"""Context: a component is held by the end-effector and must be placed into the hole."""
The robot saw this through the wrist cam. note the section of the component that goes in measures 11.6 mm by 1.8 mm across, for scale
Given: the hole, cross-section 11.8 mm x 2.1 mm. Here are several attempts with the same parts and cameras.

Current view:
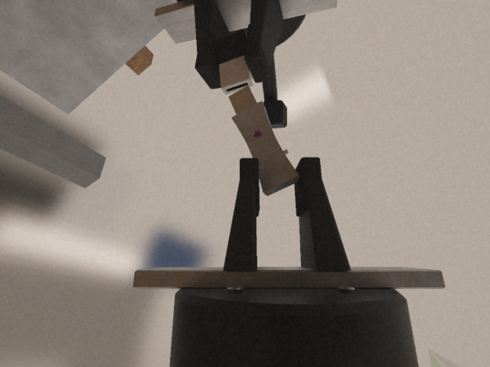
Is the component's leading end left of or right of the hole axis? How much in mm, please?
Right, 0.6 mm

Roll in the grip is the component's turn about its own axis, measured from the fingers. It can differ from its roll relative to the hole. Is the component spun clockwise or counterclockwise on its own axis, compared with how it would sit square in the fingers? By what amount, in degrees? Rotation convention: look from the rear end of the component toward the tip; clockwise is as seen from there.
Counterclockwise, 18°

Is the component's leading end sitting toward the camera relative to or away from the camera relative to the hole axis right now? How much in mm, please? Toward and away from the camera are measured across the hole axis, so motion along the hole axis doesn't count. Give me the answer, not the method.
Toward, 1.4 mm

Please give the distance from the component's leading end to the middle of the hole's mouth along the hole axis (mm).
4.2 mm

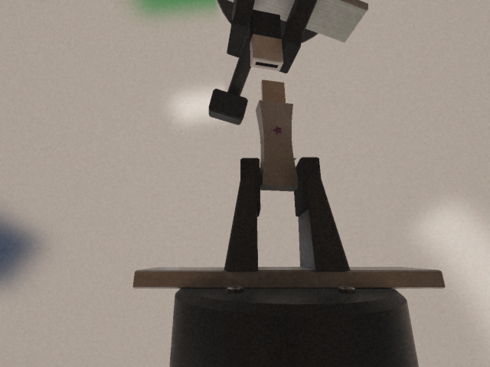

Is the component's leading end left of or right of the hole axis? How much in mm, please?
Right, 2.6 mm

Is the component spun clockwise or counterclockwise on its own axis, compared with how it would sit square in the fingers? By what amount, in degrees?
Clockwise, 12°

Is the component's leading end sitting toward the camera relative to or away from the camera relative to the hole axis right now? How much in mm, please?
Away, 0.6 mm

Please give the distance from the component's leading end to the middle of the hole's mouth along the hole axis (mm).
10.6 mm

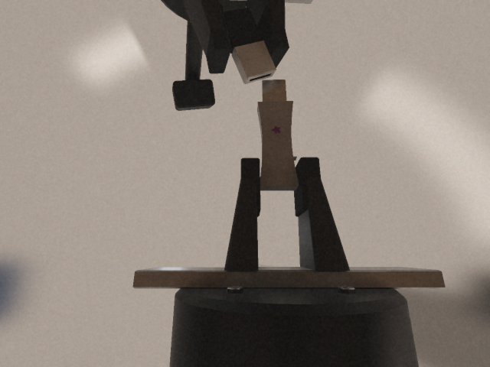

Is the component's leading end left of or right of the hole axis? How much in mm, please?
Right, 5.0 mm

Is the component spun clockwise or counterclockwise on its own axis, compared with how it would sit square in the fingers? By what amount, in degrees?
0°

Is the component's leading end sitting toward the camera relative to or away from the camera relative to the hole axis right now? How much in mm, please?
Away, 5.6 mm

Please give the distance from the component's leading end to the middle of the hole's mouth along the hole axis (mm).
2.5 mm

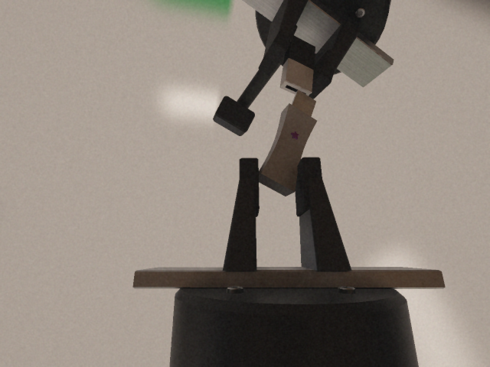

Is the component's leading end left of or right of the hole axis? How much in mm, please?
Right, 5.8 mm

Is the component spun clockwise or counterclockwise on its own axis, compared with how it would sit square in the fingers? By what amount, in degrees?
Clockwise, 23°

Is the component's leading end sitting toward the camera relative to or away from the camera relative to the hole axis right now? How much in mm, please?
Away, 1.9 mm

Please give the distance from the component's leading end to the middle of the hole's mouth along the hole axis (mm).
2.0 mm

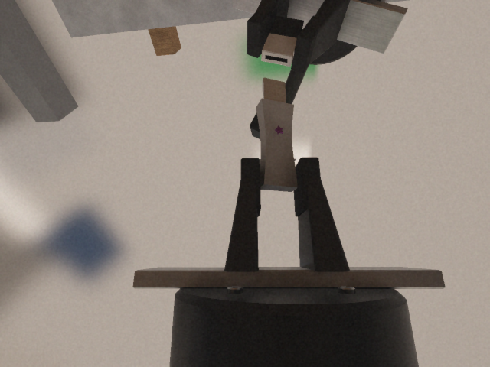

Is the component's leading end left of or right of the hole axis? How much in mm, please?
Right, 2.5 mm

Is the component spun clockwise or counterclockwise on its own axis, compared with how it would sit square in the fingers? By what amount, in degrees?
Clockwise, 19°

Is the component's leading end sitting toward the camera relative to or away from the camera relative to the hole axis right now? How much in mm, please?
Away, 1.9 mm

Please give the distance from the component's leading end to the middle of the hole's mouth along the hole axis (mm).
13.7 mm

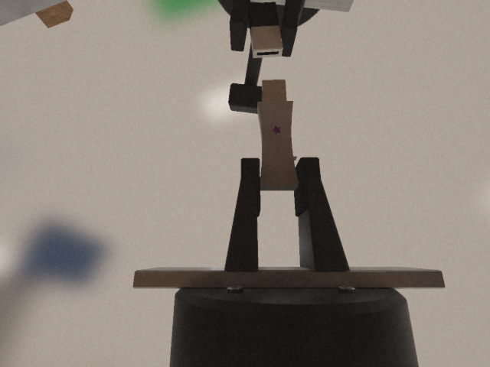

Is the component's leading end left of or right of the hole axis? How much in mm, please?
Right, 1.0 mm

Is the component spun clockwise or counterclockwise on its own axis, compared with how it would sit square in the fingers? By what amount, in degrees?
0°

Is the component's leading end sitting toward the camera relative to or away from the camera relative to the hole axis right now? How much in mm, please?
Toward, 5.6 mm

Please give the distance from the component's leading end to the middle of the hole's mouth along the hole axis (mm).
22.5 mm

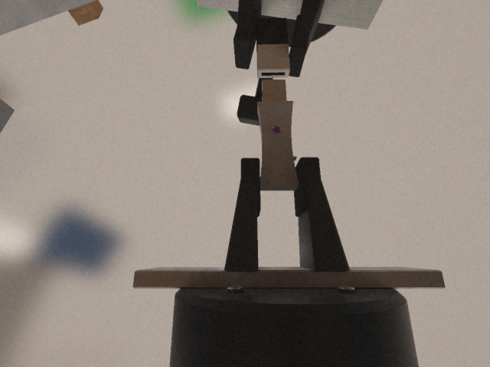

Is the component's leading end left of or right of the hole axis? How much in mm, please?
0.0 mm

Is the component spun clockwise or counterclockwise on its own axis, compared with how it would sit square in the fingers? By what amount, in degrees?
0°

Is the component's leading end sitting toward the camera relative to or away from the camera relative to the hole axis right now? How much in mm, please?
0.0 mm

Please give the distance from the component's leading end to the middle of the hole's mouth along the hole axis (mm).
4.1 mm

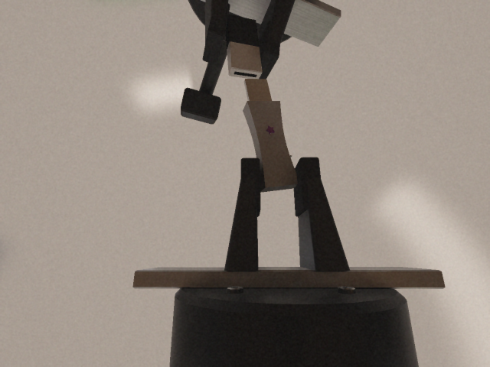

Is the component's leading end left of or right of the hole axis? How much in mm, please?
Right, 4.5 mm

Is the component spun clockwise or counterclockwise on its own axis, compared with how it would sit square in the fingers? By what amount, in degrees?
Clockwise, 17°

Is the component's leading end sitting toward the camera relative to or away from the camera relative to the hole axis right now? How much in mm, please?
Toward, 0.9 mm

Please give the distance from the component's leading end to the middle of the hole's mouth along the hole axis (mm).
4.7 mm
